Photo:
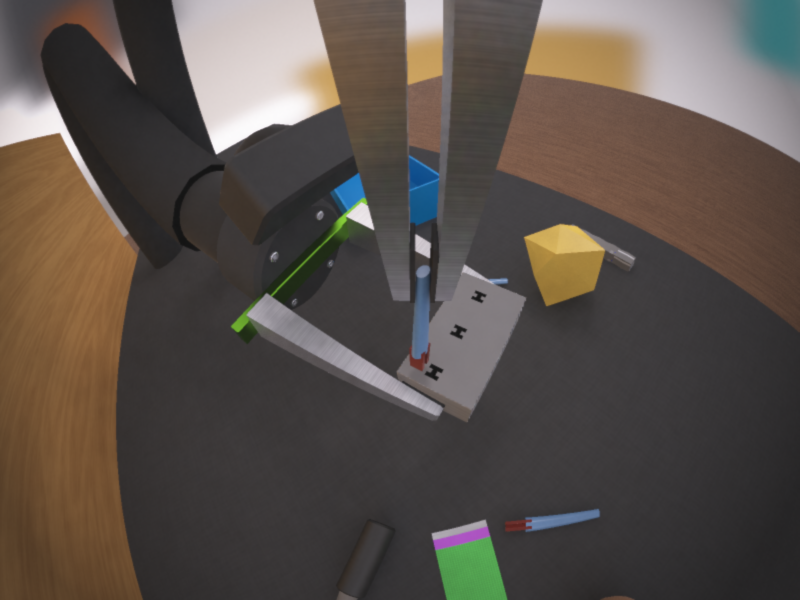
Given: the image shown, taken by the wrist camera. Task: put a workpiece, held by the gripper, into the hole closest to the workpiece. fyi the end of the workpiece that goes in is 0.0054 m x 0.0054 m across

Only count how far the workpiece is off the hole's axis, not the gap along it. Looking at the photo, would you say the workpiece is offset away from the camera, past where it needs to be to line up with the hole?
Yes
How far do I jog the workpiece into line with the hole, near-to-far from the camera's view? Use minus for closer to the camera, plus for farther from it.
-2.7 mm
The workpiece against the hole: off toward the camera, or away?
away
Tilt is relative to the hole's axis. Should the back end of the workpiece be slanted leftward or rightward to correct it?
It should be slanted leftward.
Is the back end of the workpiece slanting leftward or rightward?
It slants rightward.
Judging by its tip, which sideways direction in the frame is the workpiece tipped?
Left
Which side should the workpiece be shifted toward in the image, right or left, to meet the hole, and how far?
Right, 5.6 mm
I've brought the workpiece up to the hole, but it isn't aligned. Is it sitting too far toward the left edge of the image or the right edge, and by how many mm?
The left edge, 5.6 mm
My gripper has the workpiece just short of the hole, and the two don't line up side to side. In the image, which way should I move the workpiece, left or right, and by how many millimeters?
Right, 5.6 mm
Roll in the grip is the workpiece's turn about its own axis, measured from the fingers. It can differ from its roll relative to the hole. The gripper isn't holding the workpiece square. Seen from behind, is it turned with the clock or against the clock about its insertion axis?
It's turned with the clock.
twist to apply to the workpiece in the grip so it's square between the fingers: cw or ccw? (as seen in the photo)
ccw
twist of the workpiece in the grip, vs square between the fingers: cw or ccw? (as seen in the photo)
cw
